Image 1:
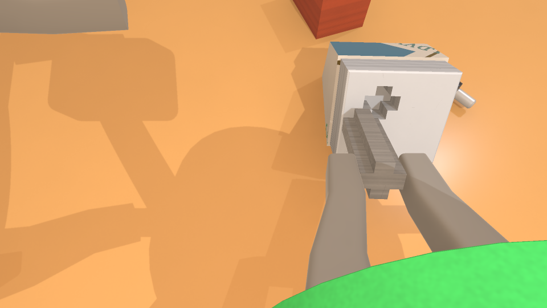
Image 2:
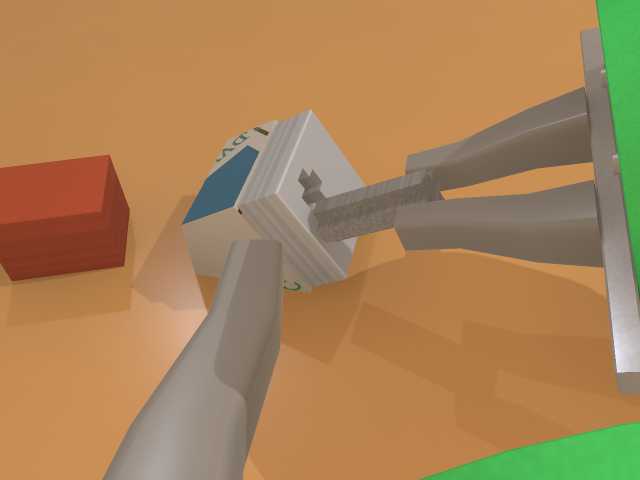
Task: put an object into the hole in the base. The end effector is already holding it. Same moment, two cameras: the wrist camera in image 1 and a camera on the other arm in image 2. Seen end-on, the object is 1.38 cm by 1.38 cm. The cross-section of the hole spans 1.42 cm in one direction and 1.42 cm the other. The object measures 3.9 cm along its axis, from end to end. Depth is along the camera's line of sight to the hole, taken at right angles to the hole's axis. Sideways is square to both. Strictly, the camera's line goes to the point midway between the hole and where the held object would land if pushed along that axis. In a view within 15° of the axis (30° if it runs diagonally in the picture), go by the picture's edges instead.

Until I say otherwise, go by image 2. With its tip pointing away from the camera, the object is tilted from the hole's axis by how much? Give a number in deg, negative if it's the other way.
2
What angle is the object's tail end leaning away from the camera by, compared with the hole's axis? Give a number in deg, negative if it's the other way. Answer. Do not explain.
-2
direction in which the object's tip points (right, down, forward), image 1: [0.05, -0.53, 0.85]
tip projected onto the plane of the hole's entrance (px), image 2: (320,223)
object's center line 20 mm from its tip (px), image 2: (379,207)
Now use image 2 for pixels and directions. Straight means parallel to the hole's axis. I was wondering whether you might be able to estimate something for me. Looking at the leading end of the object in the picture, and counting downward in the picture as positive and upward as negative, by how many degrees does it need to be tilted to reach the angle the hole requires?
+2°
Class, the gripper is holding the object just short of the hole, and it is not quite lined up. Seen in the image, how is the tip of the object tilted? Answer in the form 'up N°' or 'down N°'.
up 2°
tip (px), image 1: (359,124)
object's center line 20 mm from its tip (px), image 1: (369,149)
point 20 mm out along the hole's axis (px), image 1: (397,126)
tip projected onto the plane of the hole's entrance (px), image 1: (358,121)
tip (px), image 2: (326,221)
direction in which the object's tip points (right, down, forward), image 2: [-0.80, 0.20, 0.57]
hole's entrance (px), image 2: (312,189)
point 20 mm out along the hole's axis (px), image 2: (364,171)
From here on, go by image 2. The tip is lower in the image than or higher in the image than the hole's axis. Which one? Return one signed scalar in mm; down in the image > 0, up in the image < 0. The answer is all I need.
11
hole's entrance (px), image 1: (381,103)
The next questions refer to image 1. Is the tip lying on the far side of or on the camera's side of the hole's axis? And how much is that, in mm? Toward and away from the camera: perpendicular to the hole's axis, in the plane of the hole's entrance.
2 mm to the far side
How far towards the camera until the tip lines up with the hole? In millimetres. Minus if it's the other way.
2
